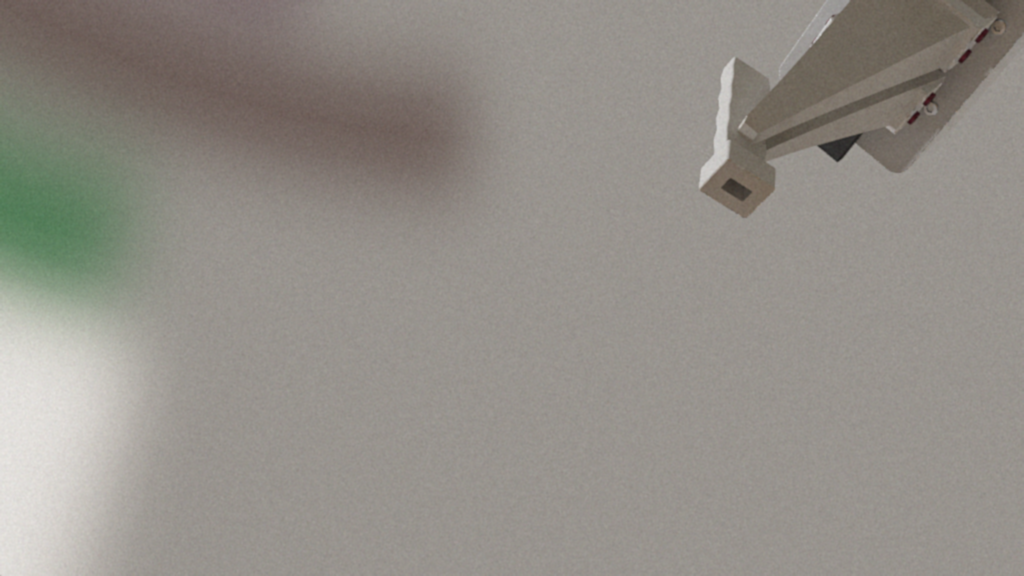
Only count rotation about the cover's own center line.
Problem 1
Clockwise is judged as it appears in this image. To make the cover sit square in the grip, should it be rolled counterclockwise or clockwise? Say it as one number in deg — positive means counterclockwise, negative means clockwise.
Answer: 7

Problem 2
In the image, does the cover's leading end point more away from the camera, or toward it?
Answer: Toward

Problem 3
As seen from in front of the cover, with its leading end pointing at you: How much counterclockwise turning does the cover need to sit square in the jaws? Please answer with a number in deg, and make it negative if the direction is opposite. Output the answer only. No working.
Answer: 7
